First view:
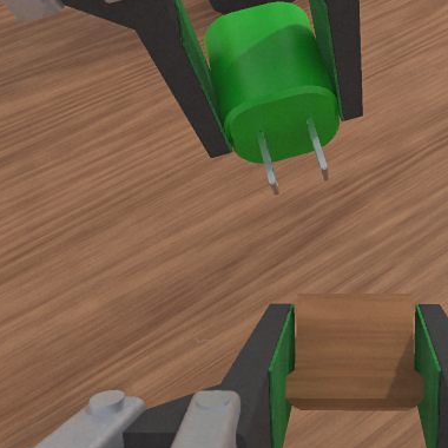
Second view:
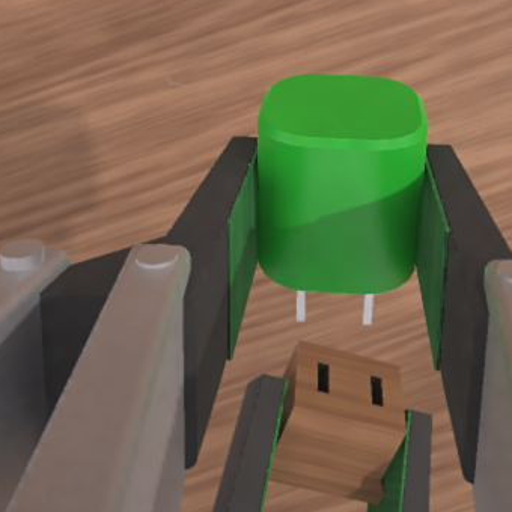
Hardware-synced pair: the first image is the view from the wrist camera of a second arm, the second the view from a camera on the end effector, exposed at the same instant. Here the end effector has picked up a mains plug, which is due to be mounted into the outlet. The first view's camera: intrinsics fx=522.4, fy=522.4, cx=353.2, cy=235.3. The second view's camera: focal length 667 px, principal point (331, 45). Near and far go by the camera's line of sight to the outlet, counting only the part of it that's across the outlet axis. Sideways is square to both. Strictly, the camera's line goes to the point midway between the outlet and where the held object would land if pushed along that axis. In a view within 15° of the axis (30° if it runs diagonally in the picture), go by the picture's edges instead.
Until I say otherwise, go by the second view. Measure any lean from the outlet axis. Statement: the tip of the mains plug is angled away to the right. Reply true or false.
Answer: true
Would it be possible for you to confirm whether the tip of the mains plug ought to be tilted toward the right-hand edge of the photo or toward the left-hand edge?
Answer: It ought to be tilted toward the left-hand edge.
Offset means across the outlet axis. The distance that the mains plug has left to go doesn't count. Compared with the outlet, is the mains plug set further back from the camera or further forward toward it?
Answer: Further forward
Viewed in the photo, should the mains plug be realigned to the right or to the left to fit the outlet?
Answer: Right
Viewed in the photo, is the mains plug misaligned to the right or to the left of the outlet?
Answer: Left
